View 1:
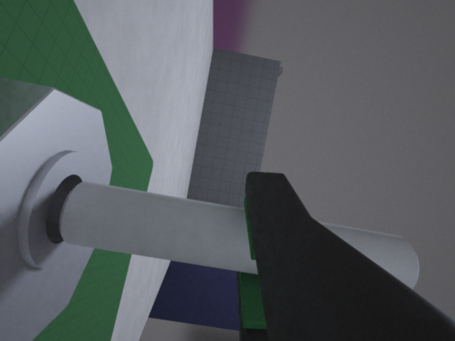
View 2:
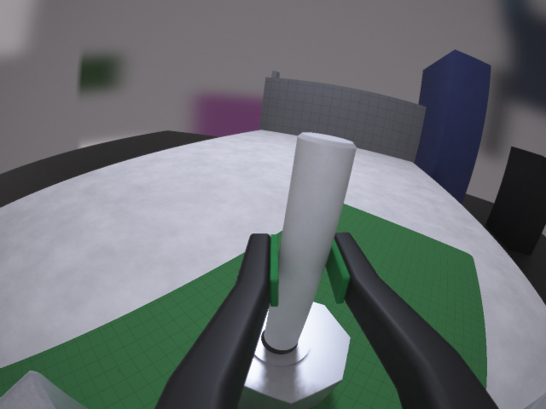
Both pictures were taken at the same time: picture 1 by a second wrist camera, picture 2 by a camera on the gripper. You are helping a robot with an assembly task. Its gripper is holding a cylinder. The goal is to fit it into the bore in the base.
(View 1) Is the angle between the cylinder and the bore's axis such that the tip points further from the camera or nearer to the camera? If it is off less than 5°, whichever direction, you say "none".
none

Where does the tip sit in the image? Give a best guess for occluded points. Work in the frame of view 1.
(74, 211)

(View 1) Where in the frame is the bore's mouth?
(67, 208)

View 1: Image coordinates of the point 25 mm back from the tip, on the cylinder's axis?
(164, 226)

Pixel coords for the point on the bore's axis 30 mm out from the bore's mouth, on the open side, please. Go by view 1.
(174, 226)

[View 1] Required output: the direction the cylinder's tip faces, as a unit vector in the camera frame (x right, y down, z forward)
[-0.98, -0.18, -0.06]

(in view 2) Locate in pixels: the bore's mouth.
(279, 338)

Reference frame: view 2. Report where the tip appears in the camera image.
(281, 336)

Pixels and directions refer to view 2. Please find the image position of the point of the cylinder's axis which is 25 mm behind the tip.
(289, 306)

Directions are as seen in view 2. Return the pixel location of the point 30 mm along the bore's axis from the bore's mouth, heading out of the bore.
(289, 302)

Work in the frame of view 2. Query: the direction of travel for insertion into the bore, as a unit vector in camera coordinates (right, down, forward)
[-0.12, 0.91, 0.39]

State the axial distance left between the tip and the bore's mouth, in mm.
2

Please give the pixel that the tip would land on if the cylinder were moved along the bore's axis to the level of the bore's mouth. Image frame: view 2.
(280, 339)

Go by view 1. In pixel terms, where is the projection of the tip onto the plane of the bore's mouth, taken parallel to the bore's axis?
(67, 210)
